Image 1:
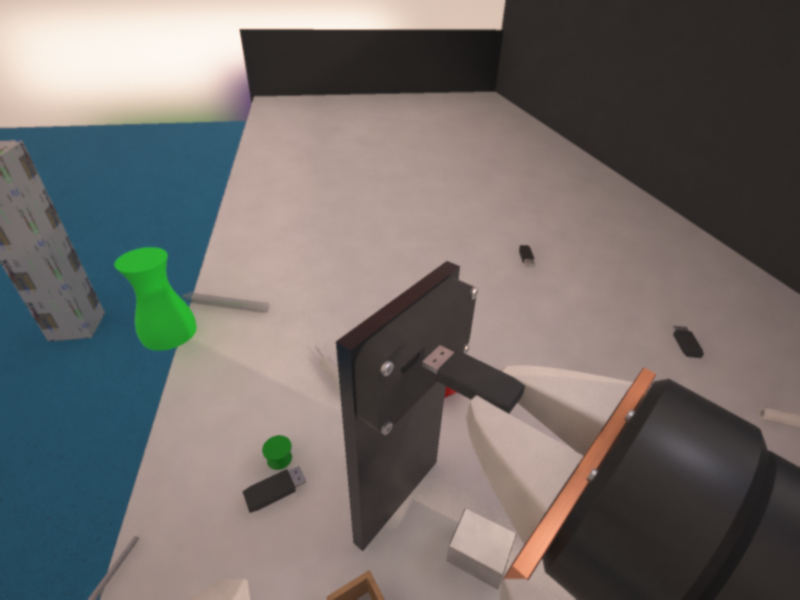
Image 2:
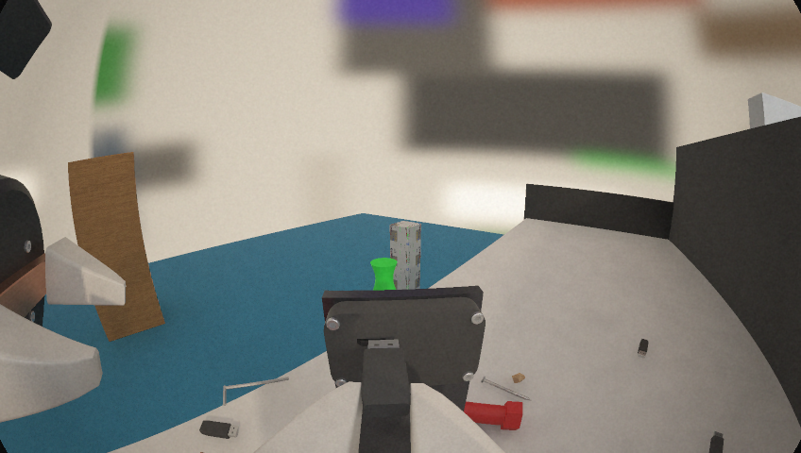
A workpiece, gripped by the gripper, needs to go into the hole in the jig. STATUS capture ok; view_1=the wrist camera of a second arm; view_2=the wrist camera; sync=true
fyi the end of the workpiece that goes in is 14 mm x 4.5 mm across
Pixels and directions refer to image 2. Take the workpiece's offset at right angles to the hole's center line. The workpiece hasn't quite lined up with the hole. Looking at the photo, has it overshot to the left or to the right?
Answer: It has overshot to the right.

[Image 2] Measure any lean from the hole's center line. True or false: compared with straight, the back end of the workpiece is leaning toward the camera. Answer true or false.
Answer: true

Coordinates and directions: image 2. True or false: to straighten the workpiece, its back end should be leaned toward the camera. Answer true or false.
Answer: false

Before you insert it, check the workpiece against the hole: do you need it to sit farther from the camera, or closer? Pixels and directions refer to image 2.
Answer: Farther

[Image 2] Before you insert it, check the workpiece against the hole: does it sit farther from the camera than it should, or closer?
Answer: Closer
